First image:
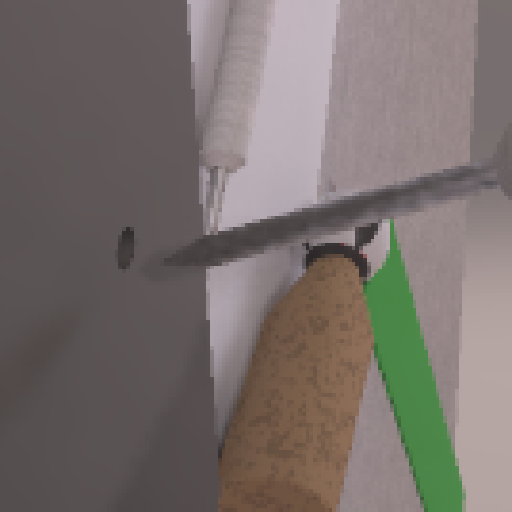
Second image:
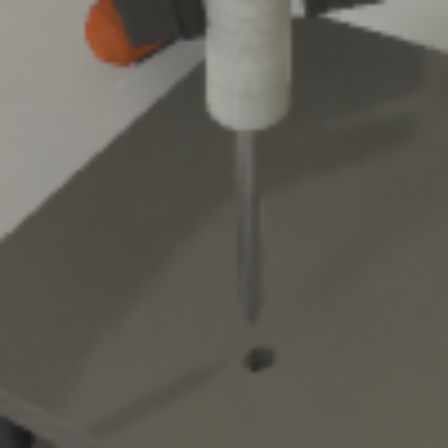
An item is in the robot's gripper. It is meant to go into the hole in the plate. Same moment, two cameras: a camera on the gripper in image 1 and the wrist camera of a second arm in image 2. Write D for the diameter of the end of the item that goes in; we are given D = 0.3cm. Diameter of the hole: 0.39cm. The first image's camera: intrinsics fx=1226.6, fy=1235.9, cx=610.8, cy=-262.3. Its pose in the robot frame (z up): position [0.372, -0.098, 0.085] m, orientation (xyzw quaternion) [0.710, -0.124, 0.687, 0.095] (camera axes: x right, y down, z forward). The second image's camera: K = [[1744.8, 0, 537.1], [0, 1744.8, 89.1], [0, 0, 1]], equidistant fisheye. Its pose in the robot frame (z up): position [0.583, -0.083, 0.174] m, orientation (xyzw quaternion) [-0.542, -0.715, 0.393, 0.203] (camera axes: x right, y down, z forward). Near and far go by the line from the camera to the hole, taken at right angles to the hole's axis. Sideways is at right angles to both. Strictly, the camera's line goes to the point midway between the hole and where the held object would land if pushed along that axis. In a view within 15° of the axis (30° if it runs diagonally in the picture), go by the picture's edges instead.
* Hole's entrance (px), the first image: (126, 248)
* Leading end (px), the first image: (163, 263)
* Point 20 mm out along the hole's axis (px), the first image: (329, 244)
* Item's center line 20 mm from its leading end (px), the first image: (356, 211)
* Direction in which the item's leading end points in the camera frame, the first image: [-0.95, 0.29, 0.10]
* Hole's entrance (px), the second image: (259, 358)
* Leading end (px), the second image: (251, 325)
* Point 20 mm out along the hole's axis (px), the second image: (216, 234)
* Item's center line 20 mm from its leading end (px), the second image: (249, 211)
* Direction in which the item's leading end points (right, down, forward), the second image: [-0.11, 0.72, 0.69]
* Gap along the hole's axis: 4.1 mm
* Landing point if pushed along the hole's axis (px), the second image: (260, 349)
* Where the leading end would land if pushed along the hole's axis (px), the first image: (121, 264)
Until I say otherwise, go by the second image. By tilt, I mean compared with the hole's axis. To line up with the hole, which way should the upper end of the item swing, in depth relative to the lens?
Away from the lens
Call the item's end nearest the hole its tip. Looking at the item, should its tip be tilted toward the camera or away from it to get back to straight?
toward
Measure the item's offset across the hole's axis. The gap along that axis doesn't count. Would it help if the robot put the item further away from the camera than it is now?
No
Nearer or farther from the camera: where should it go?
nearer
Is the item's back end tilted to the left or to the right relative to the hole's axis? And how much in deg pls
11.1 deg right
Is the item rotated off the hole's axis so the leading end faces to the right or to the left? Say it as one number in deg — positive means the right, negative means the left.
-11.1
